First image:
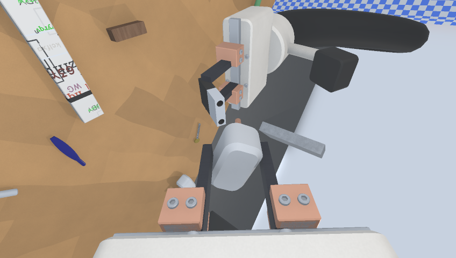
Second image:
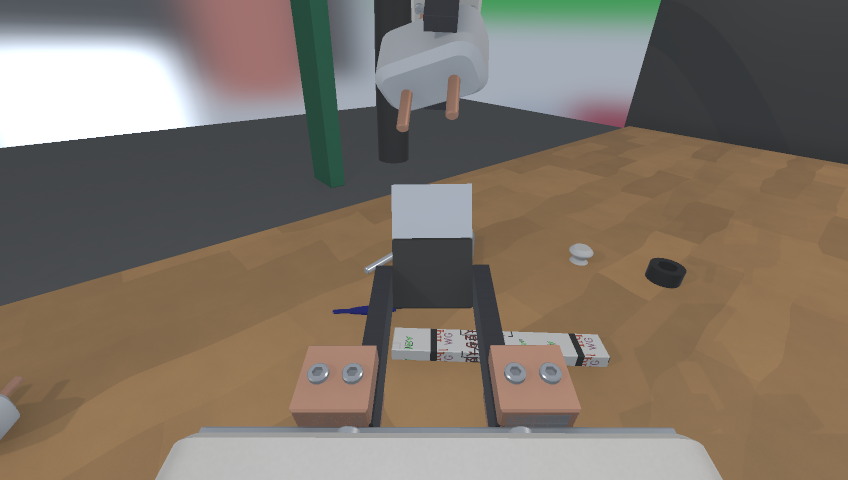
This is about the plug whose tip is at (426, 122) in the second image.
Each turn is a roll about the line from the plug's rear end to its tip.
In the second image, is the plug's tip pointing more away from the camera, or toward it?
toward
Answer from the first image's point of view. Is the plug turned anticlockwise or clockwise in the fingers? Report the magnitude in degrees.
clockwise, 24°
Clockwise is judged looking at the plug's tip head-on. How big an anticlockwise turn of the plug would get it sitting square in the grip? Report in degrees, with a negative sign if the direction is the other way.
-24
